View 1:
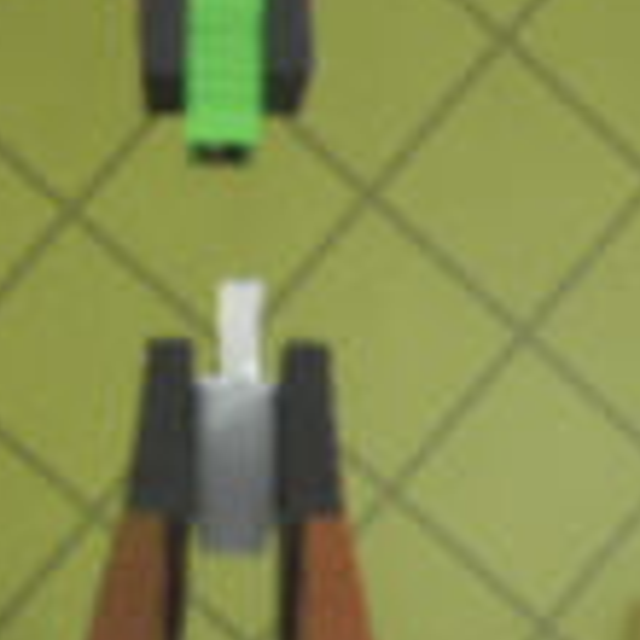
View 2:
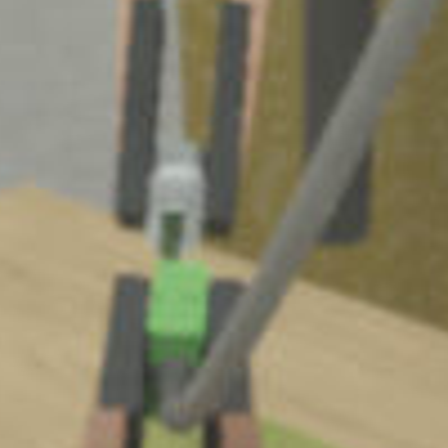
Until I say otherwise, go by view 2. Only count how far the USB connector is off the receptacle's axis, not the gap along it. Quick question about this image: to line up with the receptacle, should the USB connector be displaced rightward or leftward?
It should be displaced rightward.
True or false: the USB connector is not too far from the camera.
True
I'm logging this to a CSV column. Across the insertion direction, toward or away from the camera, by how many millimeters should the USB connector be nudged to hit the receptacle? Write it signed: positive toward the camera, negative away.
-4.2
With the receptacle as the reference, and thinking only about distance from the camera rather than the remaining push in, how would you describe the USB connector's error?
Closer to the camera than the target
